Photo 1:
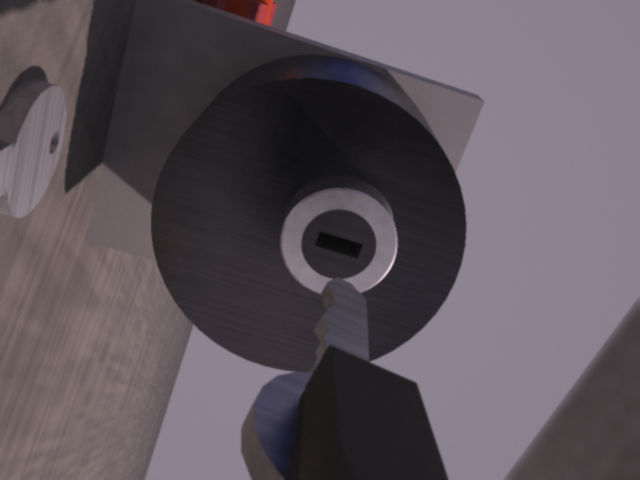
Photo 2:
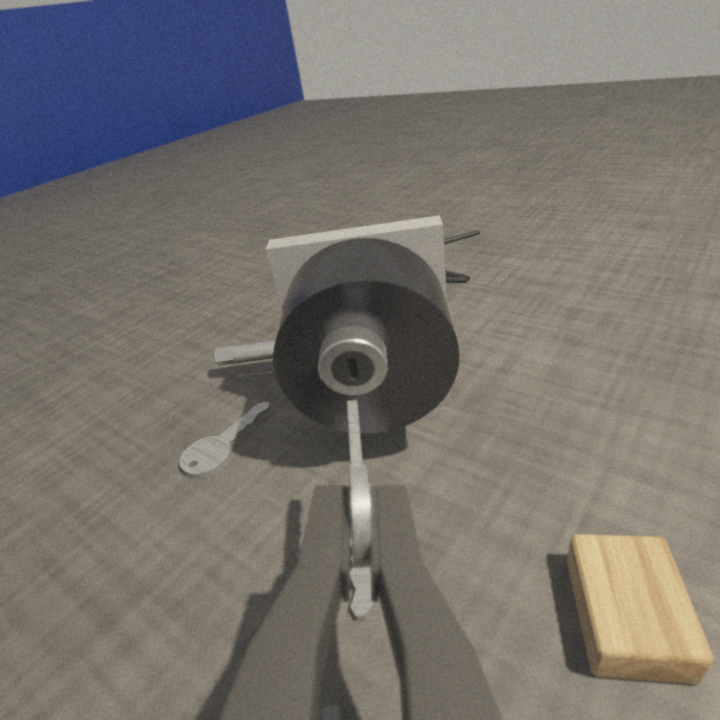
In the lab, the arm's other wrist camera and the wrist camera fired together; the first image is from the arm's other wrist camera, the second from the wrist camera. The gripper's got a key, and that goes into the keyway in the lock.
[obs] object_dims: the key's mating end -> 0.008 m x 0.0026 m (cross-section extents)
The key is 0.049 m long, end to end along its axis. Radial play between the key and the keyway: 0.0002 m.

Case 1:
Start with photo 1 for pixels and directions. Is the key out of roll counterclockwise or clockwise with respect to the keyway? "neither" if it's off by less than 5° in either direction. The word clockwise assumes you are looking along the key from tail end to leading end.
clockwise

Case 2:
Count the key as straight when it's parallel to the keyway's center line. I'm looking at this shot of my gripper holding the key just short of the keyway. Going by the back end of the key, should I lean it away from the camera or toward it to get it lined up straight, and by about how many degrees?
Toward the camera, 3°

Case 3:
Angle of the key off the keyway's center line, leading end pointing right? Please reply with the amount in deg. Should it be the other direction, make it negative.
1

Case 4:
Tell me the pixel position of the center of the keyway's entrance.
(338, 244)

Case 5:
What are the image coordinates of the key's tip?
(340, 286)

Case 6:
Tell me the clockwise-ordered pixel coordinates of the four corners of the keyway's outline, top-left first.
(319, 231), (362, 244), (357, 258), (314, 245)

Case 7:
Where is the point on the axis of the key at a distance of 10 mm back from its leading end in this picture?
(339, 318)

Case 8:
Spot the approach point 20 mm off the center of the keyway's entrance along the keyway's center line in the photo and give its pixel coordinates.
(339, 292)

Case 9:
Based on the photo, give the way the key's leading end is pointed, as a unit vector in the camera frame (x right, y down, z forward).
[0.04, -0.42, 0.91]

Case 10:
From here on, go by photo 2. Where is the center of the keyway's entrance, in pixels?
(352, 369)

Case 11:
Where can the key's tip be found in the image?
(351, 404)

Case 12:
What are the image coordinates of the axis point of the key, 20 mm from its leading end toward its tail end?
(355, 455)

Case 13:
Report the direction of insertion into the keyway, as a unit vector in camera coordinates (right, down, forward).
[0.00, -0.59, 0.81]

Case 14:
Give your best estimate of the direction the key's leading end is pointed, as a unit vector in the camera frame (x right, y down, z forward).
[-0.06, -0.58, 0.81]

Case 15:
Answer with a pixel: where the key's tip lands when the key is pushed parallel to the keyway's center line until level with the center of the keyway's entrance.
(352, 368)

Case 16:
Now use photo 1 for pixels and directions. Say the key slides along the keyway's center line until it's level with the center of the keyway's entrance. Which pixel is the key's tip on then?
(339, 245)

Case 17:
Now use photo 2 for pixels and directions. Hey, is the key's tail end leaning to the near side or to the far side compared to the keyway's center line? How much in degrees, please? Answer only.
0°
